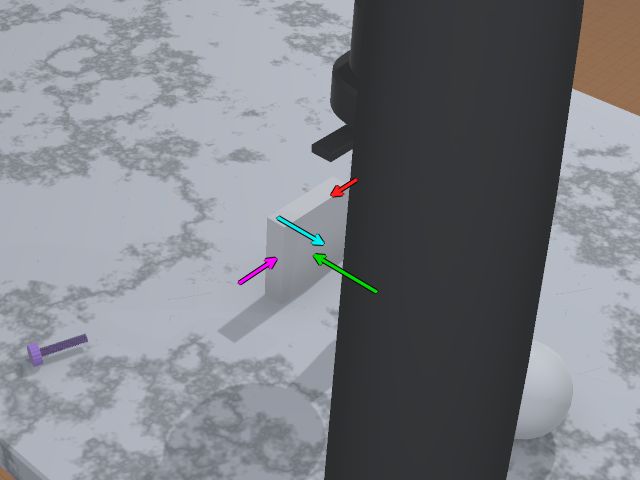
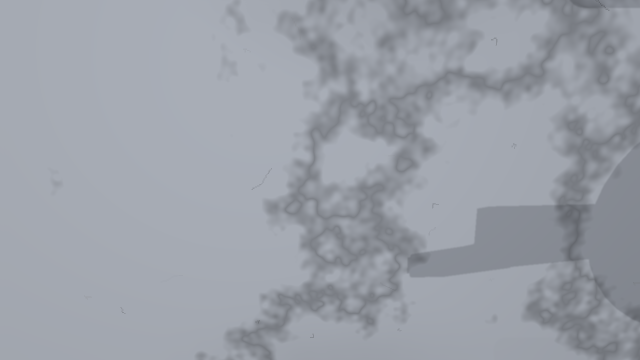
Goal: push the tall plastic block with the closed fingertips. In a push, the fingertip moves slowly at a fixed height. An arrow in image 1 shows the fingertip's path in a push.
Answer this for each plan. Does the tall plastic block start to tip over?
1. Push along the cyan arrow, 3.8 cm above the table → Yes.
